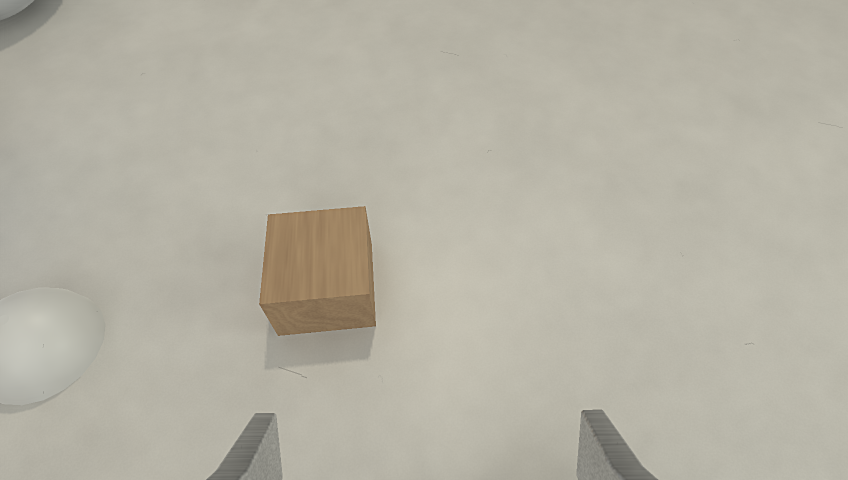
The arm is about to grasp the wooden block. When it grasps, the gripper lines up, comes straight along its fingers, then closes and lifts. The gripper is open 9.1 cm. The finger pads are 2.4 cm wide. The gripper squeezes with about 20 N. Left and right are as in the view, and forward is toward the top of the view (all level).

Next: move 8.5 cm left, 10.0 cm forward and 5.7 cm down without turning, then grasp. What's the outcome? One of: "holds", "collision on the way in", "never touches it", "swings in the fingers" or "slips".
collision on the way in
